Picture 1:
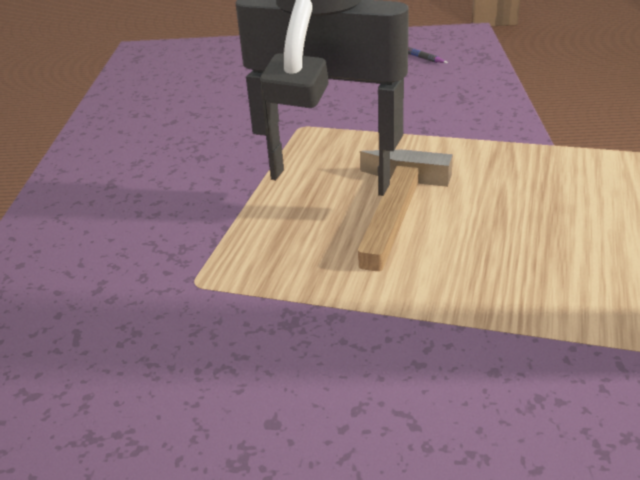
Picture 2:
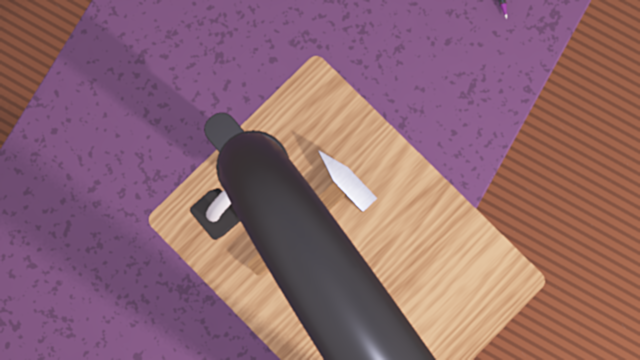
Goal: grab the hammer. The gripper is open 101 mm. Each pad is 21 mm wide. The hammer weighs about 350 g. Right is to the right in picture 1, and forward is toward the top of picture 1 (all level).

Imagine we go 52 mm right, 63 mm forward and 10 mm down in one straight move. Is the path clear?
No.
